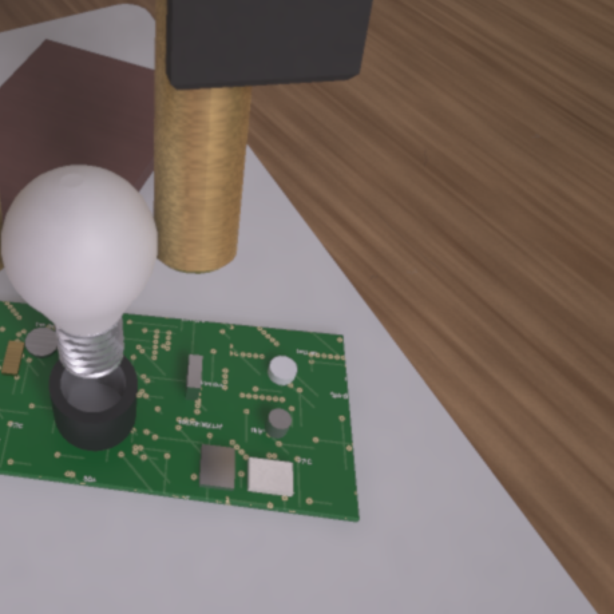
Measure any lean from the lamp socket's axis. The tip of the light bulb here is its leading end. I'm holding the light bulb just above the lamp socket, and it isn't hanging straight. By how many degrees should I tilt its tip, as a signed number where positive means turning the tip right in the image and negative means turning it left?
-2°
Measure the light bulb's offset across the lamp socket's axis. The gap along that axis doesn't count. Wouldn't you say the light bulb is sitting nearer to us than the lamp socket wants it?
No
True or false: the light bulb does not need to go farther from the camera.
True
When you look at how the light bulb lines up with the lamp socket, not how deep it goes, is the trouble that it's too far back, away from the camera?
Yes
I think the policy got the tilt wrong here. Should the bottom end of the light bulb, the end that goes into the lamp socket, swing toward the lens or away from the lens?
away
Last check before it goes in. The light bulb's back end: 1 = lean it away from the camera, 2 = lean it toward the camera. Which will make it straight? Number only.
2
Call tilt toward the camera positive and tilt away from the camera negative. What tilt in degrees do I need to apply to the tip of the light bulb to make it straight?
-9°
